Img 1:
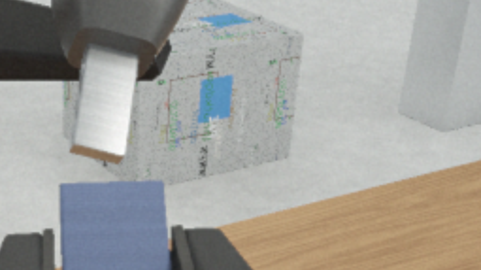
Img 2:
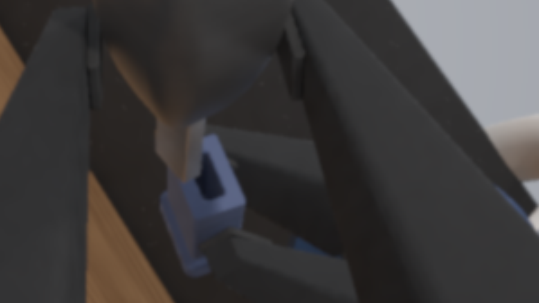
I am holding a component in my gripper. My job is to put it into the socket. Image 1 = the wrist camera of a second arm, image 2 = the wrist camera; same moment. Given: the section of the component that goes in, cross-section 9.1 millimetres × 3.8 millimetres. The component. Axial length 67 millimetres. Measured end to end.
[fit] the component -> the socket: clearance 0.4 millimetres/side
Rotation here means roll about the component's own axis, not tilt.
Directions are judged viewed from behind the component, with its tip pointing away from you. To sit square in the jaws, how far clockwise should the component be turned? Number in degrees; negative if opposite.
30.9
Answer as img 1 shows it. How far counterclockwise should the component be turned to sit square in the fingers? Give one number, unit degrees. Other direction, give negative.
30.9
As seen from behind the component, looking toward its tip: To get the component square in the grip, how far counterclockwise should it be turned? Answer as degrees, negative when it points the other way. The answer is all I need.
-30.9
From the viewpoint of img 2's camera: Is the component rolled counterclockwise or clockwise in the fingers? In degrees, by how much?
30.9° counterclockwise
